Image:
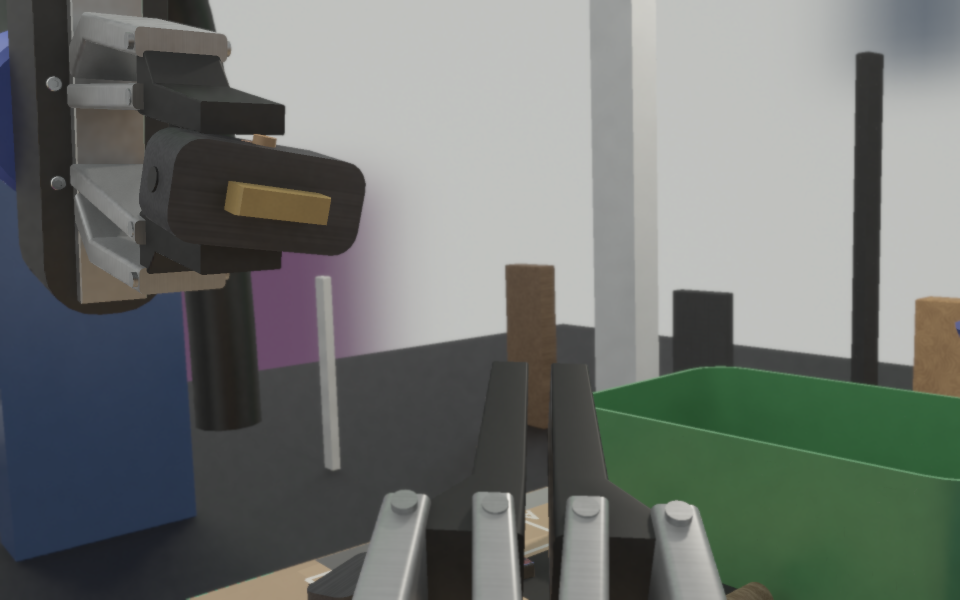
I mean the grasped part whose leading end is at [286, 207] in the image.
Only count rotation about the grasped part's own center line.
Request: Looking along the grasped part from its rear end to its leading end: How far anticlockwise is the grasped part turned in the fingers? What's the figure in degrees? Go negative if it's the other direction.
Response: +8

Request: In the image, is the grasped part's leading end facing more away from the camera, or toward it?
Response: Toward
